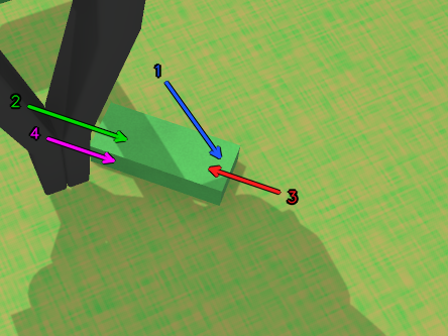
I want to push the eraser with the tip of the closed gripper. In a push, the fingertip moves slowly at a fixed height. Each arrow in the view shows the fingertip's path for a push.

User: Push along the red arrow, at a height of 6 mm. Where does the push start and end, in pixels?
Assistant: From [278, 192] to [210, 168]

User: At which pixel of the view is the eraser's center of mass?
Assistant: [164, 153]

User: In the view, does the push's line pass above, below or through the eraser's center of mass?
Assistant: Through it

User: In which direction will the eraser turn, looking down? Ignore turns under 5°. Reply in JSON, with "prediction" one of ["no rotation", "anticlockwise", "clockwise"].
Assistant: {"prediction": "no rotation"}
